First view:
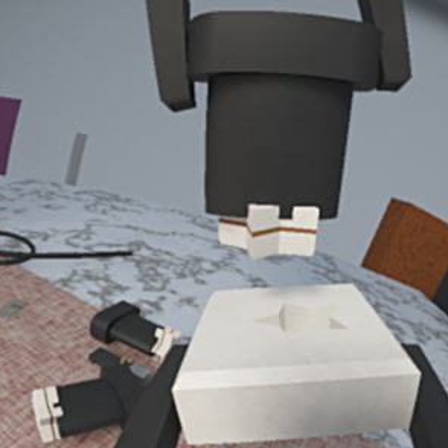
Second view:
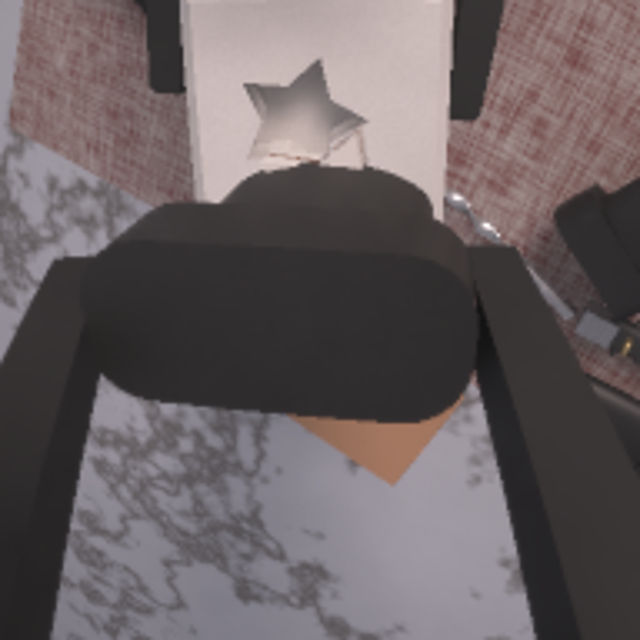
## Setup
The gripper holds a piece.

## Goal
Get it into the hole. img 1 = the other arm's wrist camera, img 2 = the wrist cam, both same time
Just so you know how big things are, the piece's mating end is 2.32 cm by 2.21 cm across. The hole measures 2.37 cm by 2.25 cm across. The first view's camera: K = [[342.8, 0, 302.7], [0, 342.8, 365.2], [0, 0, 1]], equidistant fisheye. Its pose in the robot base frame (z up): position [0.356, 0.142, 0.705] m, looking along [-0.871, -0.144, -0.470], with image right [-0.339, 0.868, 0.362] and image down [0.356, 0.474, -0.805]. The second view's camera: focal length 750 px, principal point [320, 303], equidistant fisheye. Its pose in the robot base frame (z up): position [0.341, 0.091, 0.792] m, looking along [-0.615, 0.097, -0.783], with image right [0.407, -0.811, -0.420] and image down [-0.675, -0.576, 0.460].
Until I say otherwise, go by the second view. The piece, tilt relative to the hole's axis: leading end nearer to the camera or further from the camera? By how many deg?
Further, 8°

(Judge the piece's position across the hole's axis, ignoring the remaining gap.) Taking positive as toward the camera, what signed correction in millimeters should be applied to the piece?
+5.4 mm

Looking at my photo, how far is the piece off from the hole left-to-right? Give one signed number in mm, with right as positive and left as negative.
+8.0 mm
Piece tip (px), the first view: [269, 244]
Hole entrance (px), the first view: [302, 318]
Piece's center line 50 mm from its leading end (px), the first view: [285, 36]
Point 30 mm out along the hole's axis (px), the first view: [300, 191]
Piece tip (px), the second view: [336, 192]
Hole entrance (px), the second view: [299, 121]
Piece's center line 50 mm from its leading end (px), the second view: [275, 321]
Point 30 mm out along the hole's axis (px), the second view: [284, 185]
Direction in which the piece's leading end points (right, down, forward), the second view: [0.14, -0.39, 0.91]
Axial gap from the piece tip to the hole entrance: 1.72 cm
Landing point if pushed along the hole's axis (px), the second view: [339, 155]
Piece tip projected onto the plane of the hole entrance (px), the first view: [272, 310]
